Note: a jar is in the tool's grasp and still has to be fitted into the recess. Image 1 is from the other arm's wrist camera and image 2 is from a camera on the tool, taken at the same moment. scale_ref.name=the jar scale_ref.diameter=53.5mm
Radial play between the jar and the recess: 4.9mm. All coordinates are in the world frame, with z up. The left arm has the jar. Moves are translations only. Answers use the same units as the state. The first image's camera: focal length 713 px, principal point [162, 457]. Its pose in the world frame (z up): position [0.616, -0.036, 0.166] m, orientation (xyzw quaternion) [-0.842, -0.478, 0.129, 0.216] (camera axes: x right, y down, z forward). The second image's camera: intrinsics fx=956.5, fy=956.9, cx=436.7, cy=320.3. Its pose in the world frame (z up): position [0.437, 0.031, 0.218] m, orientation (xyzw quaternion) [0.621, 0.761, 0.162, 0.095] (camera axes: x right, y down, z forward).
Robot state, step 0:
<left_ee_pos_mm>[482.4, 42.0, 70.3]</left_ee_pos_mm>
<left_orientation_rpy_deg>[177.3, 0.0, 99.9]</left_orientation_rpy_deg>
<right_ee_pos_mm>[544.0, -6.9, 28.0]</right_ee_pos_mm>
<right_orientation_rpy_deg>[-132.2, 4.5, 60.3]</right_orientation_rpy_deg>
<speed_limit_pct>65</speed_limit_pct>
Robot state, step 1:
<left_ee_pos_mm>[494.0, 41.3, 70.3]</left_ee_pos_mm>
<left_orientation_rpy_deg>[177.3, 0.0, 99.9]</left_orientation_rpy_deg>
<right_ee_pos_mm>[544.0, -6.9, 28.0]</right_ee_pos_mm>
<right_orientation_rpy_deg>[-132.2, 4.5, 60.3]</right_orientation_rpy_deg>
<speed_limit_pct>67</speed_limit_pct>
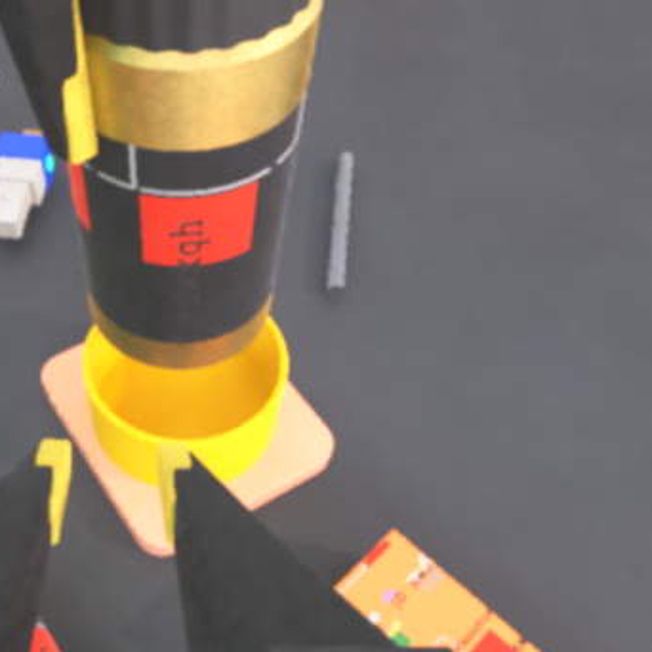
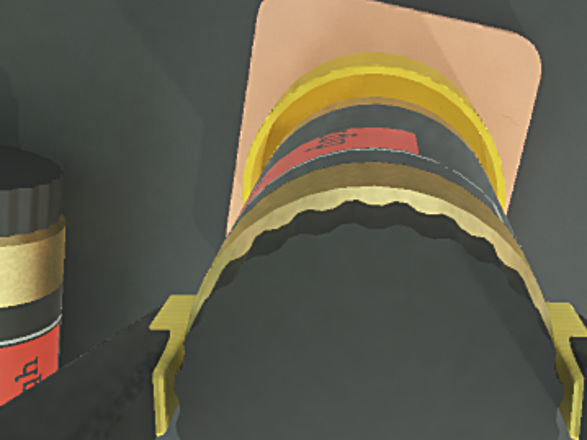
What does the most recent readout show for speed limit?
67%

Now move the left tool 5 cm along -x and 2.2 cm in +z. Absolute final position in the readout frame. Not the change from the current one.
[444.0, 41.3, 92.3]
